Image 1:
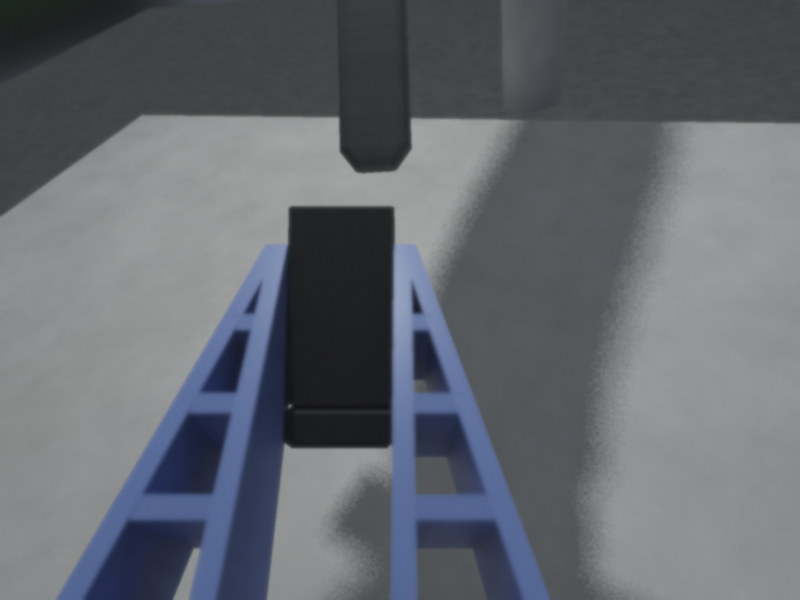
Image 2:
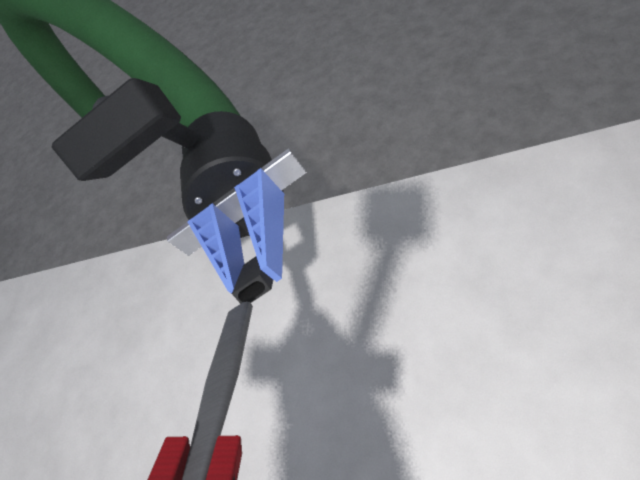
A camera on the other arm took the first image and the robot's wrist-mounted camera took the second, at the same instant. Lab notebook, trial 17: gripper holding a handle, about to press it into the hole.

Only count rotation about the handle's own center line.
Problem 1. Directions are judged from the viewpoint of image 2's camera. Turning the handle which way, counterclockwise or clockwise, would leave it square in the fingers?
Clockwise
